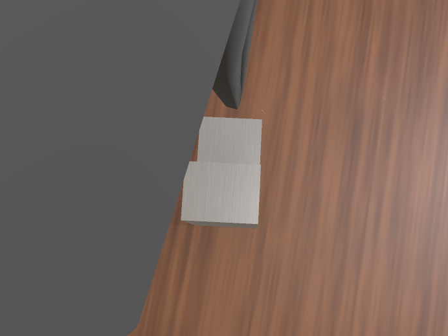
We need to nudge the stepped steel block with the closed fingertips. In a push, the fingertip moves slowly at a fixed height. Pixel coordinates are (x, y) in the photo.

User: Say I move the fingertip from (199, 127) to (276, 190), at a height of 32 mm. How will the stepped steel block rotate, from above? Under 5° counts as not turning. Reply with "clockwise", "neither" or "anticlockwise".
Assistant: clockwise
